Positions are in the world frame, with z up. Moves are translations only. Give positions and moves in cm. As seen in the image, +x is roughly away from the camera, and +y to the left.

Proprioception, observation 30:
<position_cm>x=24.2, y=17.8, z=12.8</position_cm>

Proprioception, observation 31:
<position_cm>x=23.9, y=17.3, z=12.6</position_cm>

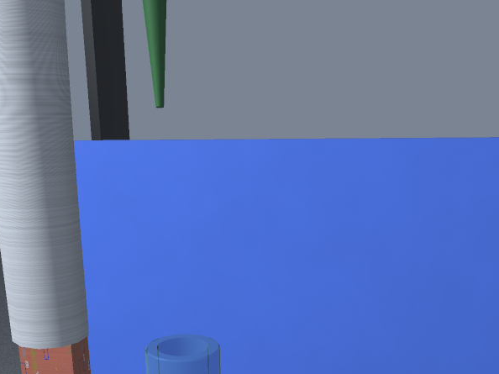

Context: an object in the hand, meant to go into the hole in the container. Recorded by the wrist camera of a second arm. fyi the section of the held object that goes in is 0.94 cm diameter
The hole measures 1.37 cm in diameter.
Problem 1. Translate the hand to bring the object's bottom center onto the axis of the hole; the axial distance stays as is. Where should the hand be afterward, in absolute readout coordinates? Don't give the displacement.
x=24.1, y=17.0, z=12.6
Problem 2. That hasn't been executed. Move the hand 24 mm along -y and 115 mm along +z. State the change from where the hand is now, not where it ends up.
x=0.0, y=-2.4, z=11.5
